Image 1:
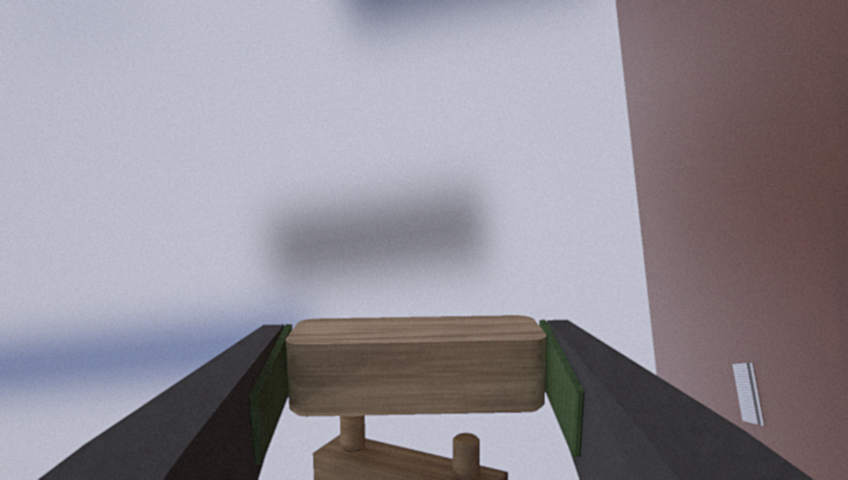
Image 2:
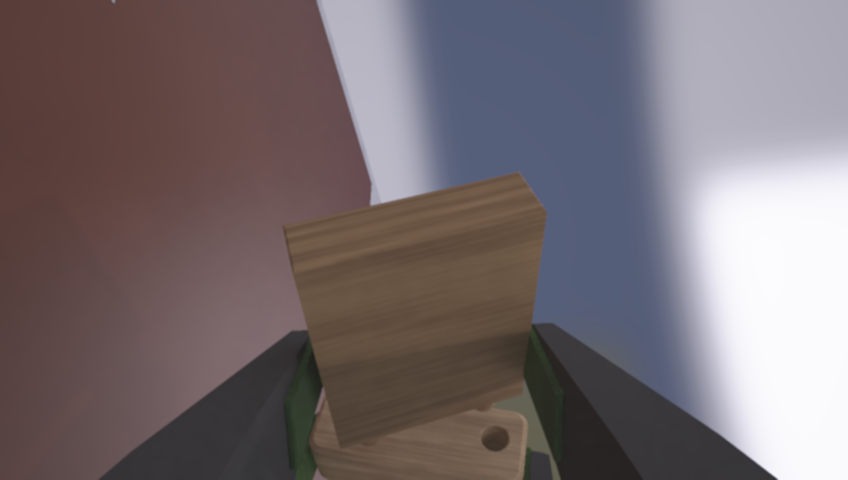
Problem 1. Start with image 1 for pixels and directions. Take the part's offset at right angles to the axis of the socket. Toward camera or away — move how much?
1.3 mm away from the camera.

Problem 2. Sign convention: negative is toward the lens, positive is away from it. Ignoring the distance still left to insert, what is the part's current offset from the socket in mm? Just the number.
-1.3

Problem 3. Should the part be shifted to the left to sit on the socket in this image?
Yes

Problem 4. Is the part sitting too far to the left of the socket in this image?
No
